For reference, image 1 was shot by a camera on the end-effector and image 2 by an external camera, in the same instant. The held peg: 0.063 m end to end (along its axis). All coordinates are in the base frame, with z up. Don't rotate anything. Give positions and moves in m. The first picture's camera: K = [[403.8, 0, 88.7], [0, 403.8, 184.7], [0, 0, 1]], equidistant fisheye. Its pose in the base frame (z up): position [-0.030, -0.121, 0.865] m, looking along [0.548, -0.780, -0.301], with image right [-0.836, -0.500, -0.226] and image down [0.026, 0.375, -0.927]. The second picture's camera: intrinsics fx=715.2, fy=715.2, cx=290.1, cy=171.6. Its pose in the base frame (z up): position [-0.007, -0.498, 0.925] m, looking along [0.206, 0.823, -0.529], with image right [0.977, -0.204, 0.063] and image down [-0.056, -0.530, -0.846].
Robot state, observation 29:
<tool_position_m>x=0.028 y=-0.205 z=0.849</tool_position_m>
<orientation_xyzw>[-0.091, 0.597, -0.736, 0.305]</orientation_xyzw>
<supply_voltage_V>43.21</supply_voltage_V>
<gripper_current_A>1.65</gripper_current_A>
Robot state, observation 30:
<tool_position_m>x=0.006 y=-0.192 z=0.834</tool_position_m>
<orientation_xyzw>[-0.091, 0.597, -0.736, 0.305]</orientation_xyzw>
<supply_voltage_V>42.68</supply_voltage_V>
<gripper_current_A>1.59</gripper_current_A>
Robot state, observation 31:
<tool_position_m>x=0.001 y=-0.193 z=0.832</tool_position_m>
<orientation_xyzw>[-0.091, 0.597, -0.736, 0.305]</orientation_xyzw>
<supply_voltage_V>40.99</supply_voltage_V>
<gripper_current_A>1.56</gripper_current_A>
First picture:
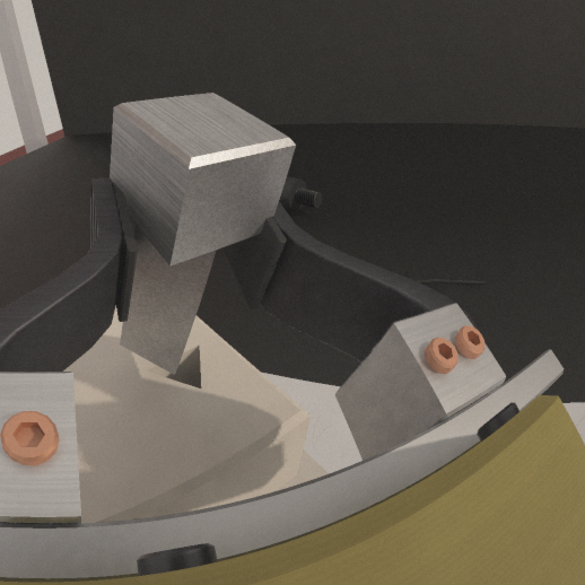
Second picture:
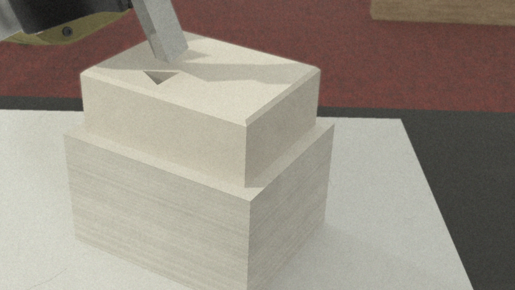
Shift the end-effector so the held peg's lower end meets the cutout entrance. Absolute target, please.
x=-0.005 y=-0.195 z=0.823
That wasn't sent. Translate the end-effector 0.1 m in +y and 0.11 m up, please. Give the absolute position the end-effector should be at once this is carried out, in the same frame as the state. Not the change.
x=0.001 y=-0.093 z=0.942
